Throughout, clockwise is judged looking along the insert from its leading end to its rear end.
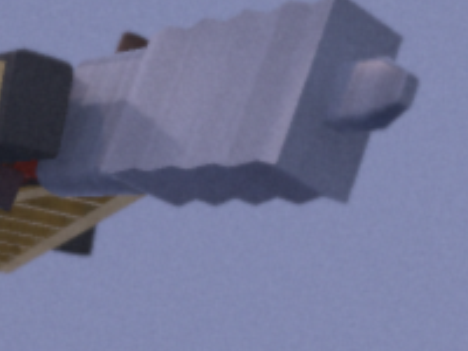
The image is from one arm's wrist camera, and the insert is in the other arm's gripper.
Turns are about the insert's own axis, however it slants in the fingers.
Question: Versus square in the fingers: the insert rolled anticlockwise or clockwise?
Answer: Clockwise
